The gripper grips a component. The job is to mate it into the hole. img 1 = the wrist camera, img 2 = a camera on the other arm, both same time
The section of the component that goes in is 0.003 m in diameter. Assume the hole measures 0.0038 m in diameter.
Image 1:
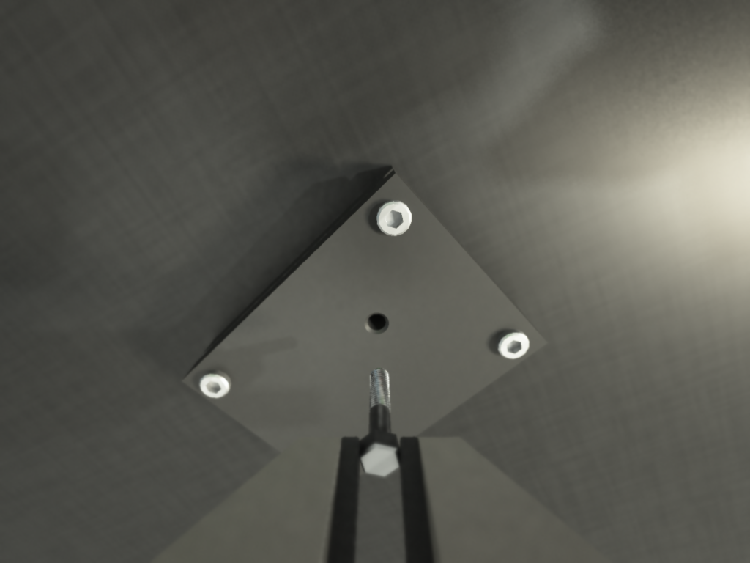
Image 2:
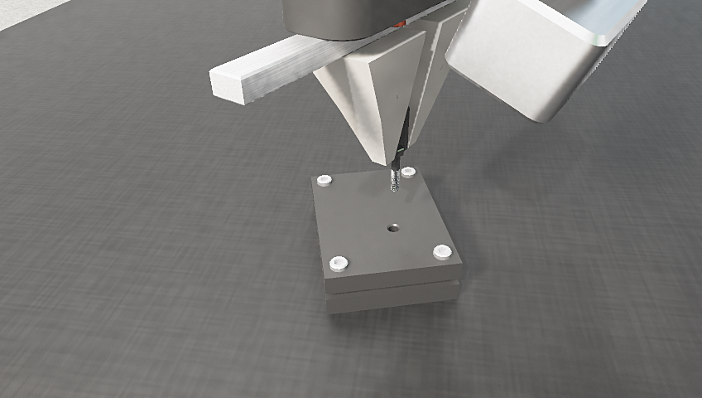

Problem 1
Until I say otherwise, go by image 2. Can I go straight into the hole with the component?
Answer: Yes. It's lined up and straight, so guide it straight in.
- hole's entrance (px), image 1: (376, 323)
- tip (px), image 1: (379, 375)
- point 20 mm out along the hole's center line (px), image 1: (377, 385)
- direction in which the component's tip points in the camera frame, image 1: [0.01, -0.37, 0.93]
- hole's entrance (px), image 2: (393, 227)
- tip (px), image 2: (394, 189)
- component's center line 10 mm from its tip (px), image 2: (395, 164)
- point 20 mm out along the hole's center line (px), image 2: (394, 183)
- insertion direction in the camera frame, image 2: [0.03, 0.81, 0.58]
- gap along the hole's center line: 18 mm
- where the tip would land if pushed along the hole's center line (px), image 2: (393, 228)
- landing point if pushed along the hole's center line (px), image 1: (378, 322)
